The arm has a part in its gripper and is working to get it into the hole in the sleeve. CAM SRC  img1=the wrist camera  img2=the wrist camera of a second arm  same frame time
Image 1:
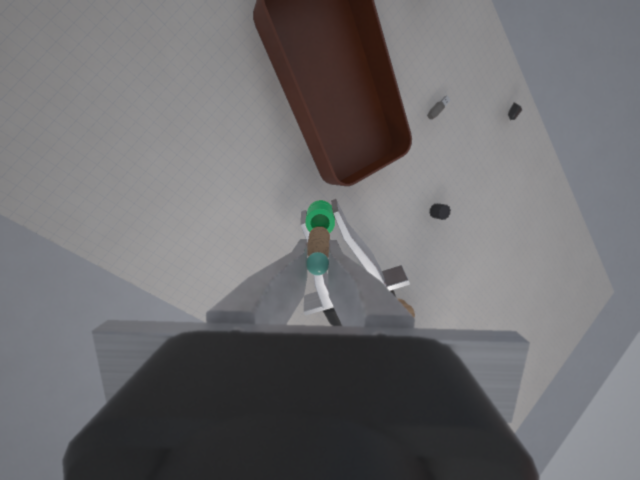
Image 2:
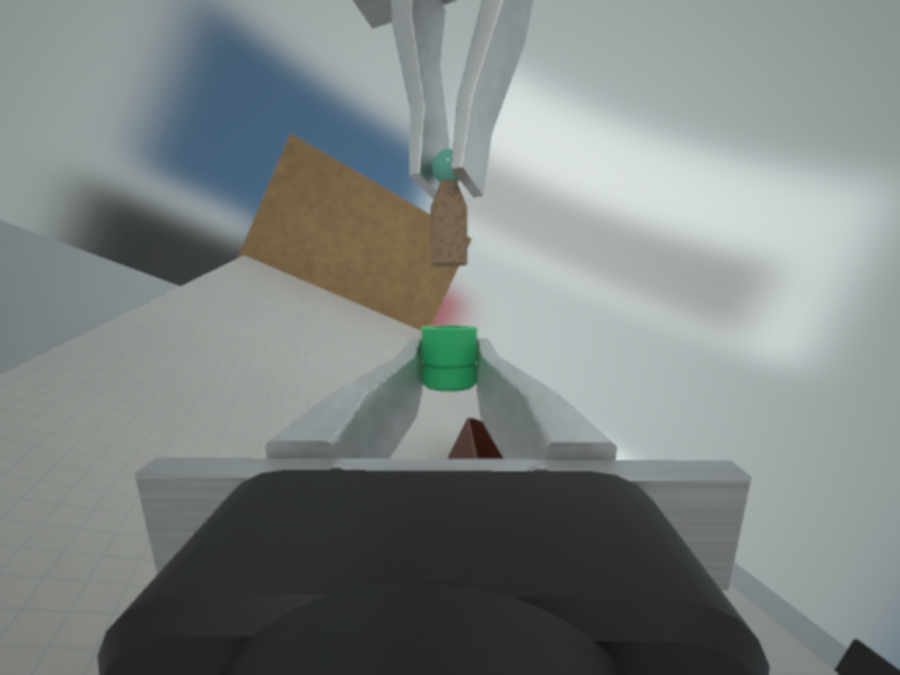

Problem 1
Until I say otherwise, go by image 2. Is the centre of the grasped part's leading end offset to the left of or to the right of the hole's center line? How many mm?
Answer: 0.0 mm
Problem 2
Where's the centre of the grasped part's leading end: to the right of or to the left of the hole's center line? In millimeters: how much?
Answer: 0.0 mm
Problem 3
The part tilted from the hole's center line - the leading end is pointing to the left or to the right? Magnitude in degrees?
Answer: 0°
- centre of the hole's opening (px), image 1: (320, 223)
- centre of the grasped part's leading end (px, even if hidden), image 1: (319, 236)
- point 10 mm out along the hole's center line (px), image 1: (319, 228)
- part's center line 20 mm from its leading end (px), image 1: (318, 249)
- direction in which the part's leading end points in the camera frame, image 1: [0.02, -0.42, 0.91]
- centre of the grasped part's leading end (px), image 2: (449, 265)
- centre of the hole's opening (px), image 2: (449, 326)
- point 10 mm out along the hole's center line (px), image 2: (449, 301)
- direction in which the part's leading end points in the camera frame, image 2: [0.00, 1.00, 0.10]
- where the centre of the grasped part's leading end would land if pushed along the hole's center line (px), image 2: (449, 326)
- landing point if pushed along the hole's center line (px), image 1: (320, 223)
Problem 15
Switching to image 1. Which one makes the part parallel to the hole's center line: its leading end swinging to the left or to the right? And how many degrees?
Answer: 0°
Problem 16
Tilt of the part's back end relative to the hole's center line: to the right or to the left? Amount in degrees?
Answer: 0°
